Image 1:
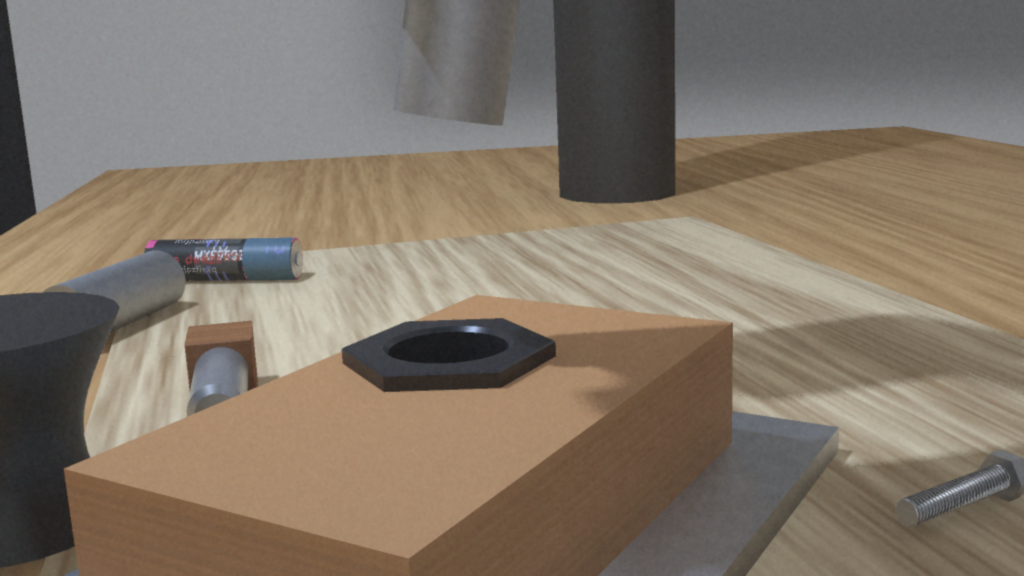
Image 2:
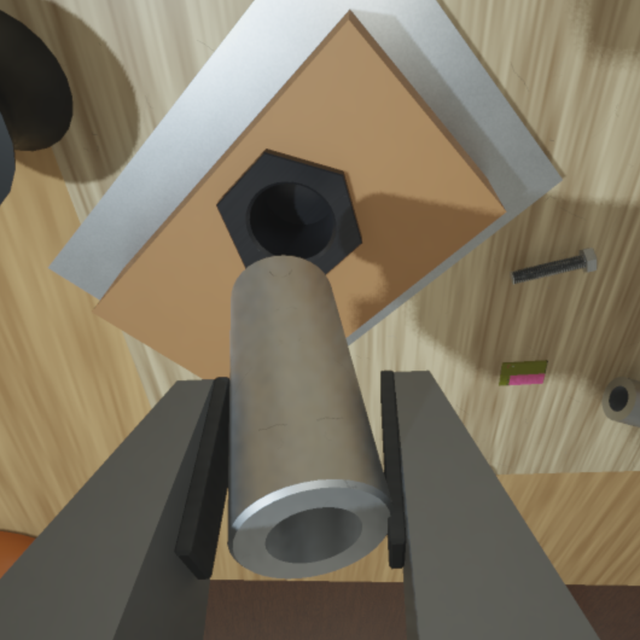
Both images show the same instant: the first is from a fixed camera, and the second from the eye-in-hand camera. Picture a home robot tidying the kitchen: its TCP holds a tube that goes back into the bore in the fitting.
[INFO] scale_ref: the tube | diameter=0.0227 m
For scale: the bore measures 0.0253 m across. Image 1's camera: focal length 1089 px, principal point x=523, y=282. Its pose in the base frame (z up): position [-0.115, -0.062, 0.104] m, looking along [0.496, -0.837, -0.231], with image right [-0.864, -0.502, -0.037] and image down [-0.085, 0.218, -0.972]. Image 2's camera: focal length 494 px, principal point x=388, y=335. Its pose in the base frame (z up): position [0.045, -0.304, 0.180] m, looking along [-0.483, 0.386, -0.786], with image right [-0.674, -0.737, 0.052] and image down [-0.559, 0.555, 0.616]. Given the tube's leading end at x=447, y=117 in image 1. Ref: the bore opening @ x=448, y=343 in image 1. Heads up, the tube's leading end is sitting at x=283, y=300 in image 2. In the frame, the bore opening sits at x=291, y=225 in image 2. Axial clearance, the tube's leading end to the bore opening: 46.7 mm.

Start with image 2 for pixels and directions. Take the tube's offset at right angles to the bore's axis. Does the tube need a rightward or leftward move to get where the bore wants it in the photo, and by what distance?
Leftward, 2.0 mm
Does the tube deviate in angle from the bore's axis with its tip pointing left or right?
left
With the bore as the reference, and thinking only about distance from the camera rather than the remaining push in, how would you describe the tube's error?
Closer to the camera than the target
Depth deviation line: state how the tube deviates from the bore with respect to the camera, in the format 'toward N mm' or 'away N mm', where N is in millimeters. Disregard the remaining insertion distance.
toward 4.7 mm
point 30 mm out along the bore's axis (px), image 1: x=440, y=202
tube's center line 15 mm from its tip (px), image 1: x=457, y=43
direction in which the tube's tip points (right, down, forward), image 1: [-0.14, 0.97, 0.18]
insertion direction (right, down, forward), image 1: [0.04, 0.97, 0.23]
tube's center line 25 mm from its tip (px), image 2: x=292, y=372
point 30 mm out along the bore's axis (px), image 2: x=279, y=276
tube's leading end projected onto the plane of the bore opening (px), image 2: x=301, y=213
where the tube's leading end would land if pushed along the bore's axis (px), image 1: x=459, y=337
